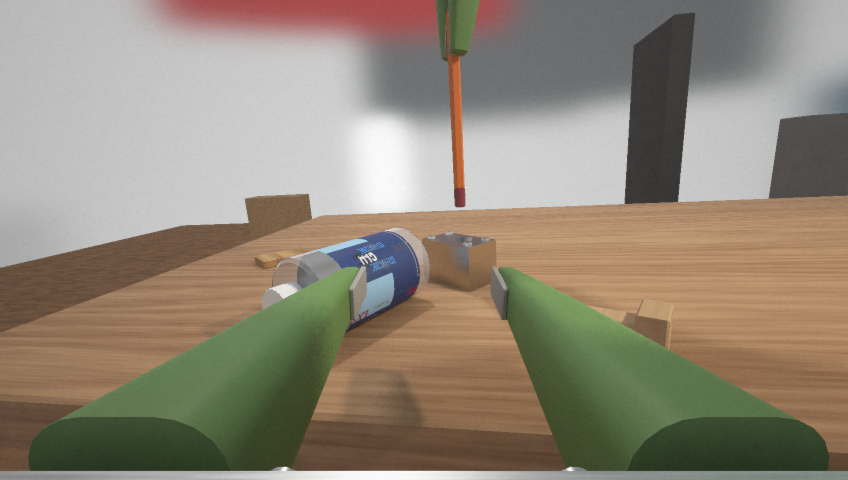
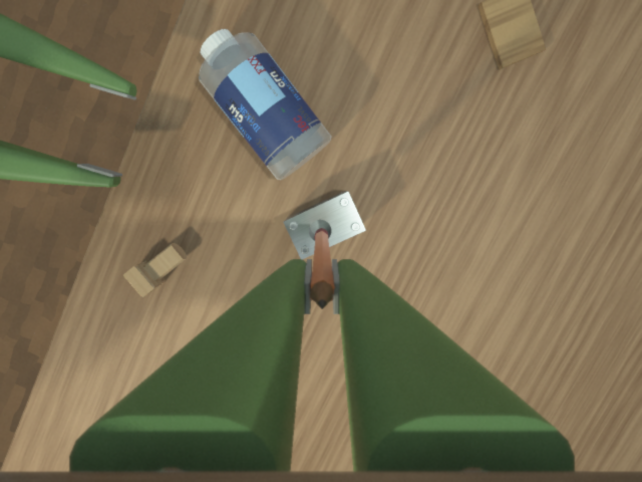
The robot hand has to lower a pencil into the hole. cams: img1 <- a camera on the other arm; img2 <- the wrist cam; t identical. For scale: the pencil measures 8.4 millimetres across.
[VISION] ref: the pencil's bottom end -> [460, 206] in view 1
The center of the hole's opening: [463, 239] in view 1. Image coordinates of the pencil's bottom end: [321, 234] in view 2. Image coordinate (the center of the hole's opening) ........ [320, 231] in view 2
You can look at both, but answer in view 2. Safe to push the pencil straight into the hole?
Yes. It's lined up and straight, so push it straight in.
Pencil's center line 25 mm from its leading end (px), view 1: [458, 173]
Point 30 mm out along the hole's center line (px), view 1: [461, 200]
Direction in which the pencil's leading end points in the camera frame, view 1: [0.06, 0.97, 0.22]
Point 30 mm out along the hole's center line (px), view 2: [319, 237]
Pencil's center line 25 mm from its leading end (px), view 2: [321, 240]
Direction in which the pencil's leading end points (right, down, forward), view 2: [0.00, -0.14, 0.99]
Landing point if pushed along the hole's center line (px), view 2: [321, 229]
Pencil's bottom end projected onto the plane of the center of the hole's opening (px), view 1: [461, 239]
